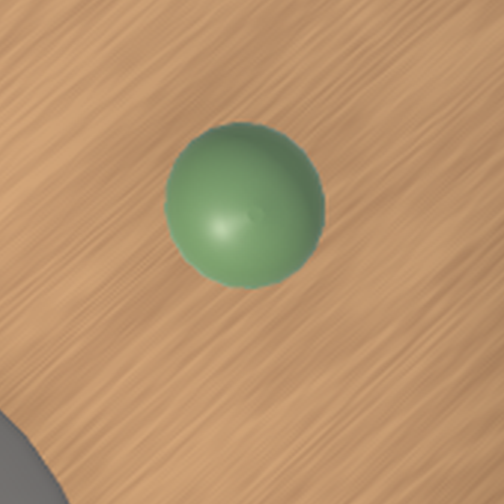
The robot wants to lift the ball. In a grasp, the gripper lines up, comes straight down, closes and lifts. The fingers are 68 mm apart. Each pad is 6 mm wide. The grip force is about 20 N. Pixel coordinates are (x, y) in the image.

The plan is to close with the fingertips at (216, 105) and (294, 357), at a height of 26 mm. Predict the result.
It's held firmly, and lifts cleanly.
